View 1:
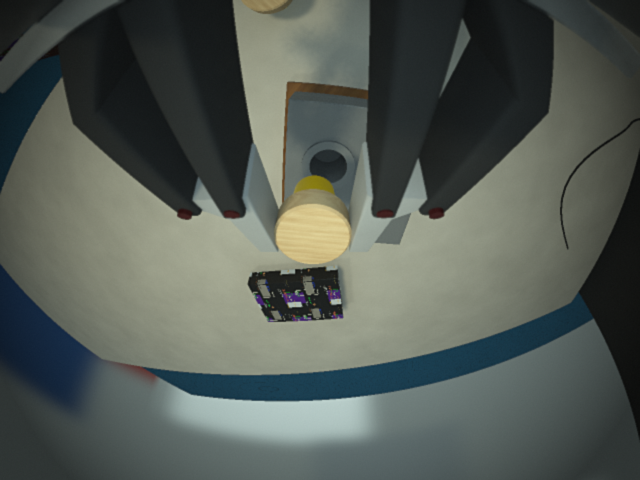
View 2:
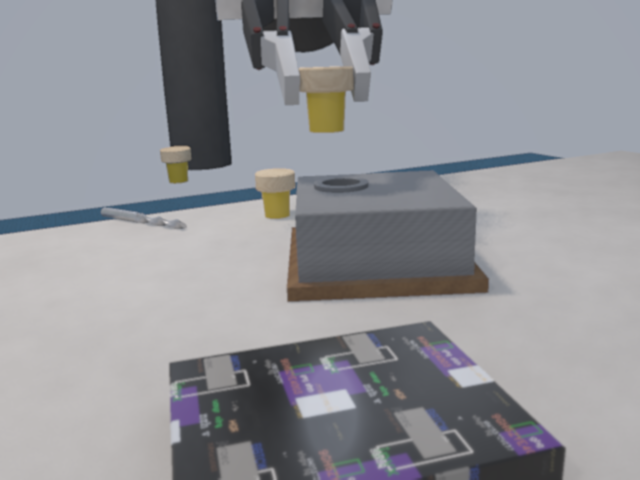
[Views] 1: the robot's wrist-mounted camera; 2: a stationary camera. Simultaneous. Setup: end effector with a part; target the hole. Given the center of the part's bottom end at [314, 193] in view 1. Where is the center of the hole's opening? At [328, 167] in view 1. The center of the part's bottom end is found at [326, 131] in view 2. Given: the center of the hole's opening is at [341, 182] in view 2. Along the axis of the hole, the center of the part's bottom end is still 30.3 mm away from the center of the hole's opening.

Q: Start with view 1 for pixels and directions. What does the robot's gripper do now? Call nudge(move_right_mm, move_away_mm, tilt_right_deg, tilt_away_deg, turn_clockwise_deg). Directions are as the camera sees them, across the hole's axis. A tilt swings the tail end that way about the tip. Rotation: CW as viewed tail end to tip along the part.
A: nudge(7.6, -0.9, -1, 0, 0)
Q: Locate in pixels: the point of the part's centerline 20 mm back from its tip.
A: [313, 216]
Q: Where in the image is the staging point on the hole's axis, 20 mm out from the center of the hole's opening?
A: [328, 182]
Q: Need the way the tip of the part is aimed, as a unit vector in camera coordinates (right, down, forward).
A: [-0.01, -0.64, 0.77]
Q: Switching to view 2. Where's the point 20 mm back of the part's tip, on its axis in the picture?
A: [325, 95]
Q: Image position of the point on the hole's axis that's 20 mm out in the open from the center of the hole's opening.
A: [340, 148]
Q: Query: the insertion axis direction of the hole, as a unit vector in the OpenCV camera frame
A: [0.04, 0.95, 0.30]
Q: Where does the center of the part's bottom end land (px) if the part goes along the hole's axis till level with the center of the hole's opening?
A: [328, 183]
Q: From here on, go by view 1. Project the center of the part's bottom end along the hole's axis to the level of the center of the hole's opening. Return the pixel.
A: [315, 168]
